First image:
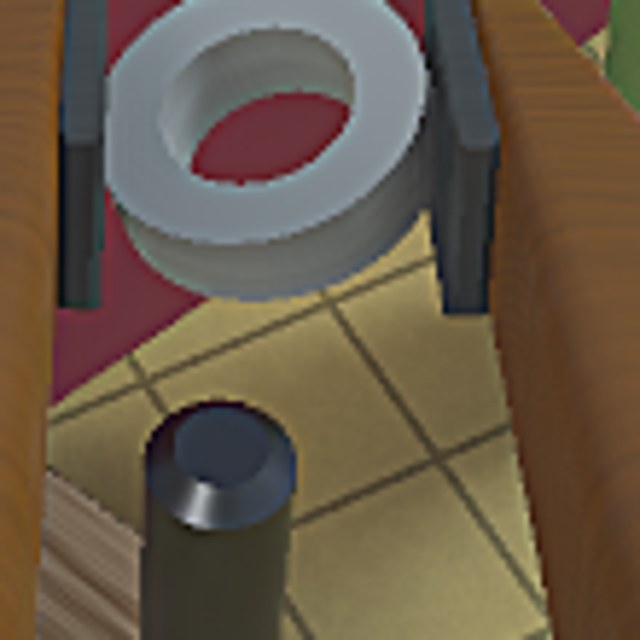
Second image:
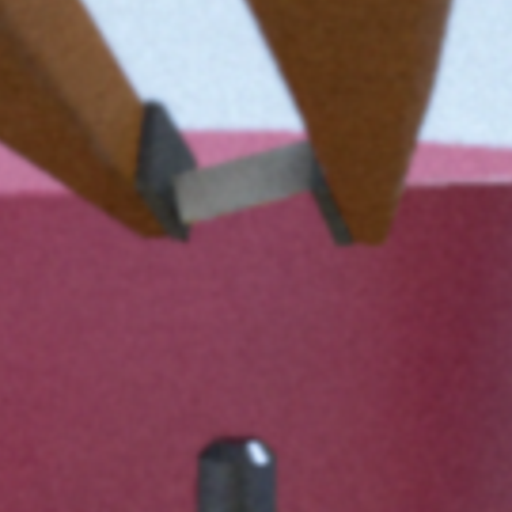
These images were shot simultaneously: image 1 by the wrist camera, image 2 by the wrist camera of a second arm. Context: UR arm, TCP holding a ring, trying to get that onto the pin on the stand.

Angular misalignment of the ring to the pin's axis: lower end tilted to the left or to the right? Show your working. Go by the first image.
Lower end at (281, 167)
10 mm back along its center line: (236, 48)
If it were straight, that would be at (290, 43)
The difference has a component of 54.4 px to the left
At about 19.84 px/mm, that's 54.4 / 19.84 = 2.7 mm
Its back end leans asin(2.7 / 10) = 16° that way, so its lower end points to the right
So: Right
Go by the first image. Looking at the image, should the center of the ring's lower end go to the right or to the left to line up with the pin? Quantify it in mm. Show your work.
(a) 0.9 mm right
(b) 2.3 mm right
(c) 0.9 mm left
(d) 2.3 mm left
Lower end at (281, 167), pin at (221, 447)
Gap along the axis ≈ 27.3 mm
Pushed straight on, it lands at (258, 452)
Its miss has a component of 37.9 px to the right
Scale that way ≈ 16.67 px/mm
Offset = 37.9 / 16.67 = 2.3 mm
So: d
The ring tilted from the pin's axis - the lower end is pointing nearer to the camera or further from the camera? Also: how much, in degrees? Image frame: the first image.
1 degree further
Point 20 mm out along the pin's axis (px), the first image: (233, 245)
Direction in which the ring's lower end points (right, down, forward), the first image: [0.27, 0.61, 0.75]
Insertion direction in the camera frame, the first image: [-0.01, 0.63, 0.77]
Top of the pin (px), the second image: (237, 440)
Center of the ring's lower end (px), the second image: (259, 202)
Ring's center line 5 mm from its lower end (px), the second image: (247, 159)
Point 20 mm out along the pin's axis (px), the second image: (239, 267)
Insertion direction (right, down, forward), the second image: [0.00, 0.98, 0.21]
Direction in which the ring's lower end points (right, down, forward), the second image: [0.26, 0.95, 0.14]
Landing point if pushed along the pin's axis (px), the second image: (255, 441)
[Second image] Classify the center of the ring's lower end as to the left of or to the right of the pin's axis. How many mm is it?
2.1 mm right
